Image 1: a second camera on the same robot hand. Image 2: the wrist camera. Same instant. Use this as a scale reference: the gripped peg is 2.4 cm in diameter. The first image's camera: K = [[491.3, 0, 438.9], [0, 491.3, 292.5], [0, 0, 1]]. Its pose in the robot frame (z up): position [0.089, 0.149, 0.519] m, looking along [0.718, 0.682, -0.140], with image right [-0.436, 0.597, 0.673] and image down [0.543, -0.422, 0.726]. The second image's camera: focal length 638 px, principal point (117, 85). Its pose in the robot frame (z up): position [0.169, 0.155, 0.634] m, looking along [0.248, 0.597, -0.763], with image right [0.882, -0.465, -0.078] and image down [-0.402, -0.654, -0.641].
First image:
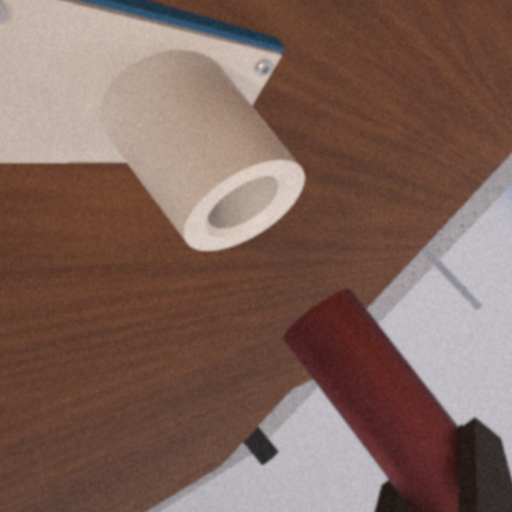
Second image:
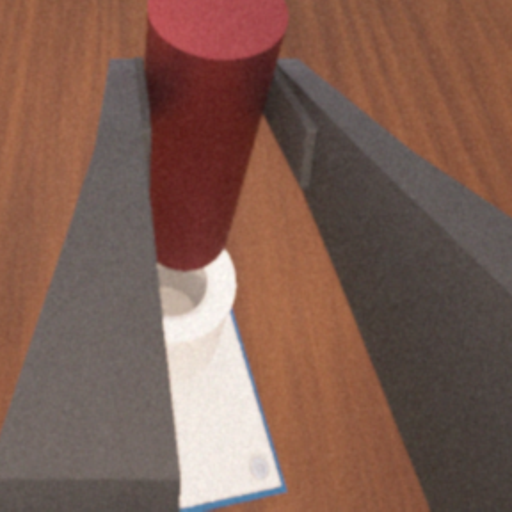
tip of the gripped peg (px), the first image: (318, 314)
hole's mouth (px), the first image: (248, 207)
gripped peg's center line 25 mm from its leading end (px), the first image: (371, 383)
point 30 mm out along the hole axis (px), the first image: (306, 282)
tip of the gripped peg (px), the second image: (182, 228)
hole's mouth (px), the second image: (170, 276)
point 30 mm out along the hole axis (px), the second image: (177, 231)
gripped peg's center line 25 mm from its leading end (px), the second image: (190, 176)
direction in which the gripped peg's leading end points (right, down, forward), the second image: [0.00, 0.65, 0.76]
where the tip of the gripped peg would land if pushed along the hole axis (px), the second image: (172, 292)
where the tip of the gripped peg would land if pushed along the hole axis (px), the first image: (236, 207)
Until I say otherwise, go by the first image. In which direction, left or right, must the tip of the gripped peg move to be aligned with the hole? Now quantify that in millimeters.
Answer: 3 mm right
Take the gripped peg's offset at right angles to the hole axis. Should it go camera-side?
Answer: No.
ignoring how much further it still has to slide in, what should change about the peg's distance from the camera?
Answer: make it farther
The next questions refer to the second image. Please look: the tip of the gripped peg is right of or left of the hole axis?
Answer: right
